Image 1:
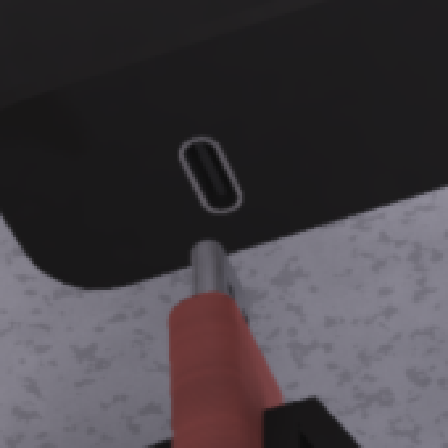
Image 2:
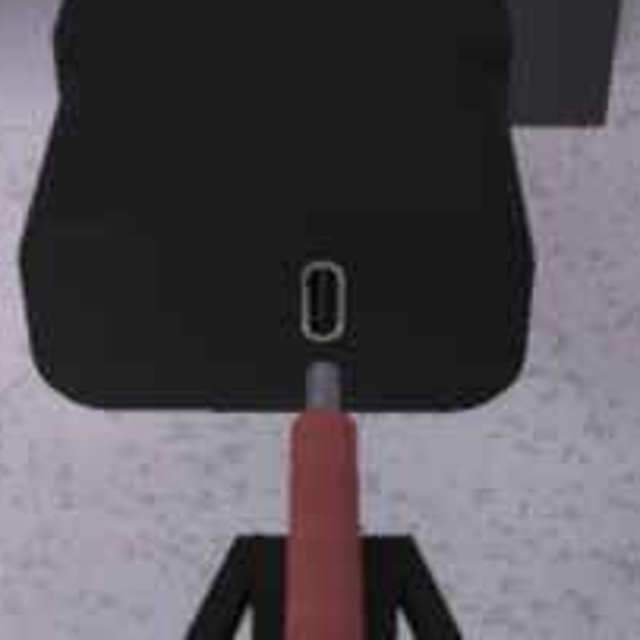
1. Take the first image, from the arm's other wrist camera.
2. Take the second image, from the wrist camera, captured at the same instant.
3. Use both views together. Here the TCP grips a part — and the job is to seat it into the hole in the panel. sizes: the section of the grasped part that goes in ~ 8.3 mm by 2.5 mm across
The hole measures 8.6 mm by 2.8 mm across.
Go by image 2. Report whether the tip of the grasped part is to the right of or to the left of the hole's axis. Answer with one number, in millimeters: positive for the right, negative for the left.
0.1

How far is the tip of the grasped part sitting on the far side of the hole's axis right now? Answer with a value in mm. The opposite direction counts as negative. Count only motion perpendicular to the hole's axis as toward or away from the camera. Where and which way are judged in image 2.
0.1
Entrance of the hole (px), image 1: [211, 175]
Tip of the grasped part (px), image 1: [219, 273]
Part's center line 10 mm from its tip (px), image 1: [230, 391]
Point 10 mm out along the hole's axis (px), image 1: [220, 272]
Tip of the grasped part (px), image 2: [323, 395]
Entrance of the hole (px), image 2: [322, 301]
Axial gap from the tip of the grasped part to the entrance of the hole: 10.2 mm
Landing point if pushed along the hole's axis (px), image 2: [323, 302]
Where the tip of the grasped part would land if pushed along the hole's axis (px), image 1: [210, 175]
